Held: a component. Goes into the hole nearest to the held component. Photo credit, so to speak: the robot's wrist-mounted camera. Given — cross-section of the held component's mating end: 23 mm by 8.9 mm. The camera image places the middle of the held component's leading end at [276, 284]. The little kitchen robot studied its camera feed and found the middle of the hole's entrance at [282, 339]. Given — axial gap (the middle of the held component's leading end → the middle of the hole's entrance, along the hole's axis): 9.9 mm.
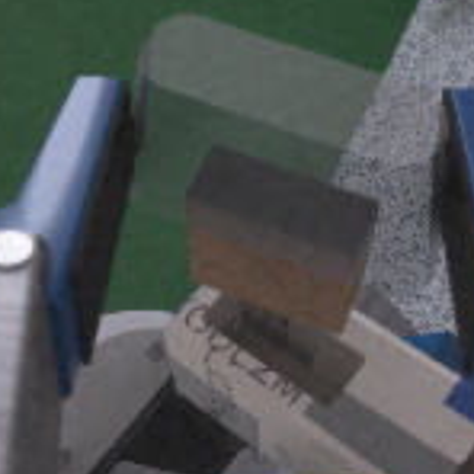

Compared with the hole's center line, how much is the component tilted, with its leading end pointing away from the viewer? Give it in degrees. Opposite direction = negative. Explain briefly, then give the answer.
If it were straight, the component would be seen about 24° from end-on
It's seen about 26° from end-on
Its back end leans 26 - 24 = 2° away from the viewer, so its leading end points toward the viewer
Answer: -2
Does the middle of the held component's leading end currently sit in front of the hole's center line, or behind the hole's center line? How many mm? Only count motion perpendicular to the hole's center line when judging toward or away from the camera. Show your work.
Leading end at [276, 284], hole at [282, 339]
Gap along the axis ≈ 9.9 mm
Pushed straight in, it lands at [275, 311]
Its miss has a component of 27.8 px away from the viewer
Scale that way ≈ 5.94 px/mm
Offset = 27.8 / 5.94 = 4.7 mm
Answer: behind, 4.7 mm
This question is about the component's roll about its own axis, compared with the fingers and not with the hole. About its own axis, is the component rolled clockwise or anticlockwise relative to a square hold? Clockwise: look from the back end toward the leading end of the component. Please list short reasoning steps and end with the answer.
Across its leading end, its midline runs from [207, 259] to [347, 310]
Square in the fingers, that would run from [201, 281] to [352, 287]
So it's rolled about 20° clockwise
Answer: clockwise
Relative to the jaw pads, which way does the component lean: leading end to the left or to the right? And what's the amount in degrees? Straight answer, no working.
left, 1°
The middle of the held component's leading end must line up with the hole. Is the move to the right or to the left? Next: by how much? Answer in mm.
right, 1.2 mm
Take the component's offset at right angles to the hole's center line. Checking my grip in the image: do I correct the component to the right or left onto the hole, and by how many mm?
Right, 1.2 mm
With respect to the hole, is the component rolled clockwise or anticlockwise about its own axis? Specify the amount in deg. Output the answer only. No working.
anticlockwise, 15°
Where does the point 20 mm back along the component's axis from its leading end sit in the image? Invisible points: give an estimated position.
[281, 217]
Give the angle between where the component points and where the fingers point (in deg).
70°
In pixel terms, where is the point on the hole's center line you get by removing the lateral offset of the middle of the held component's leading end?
[284, 314]
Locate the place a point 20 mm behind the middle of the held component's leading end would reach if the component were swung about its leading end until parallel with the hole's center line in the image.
[278, 221]
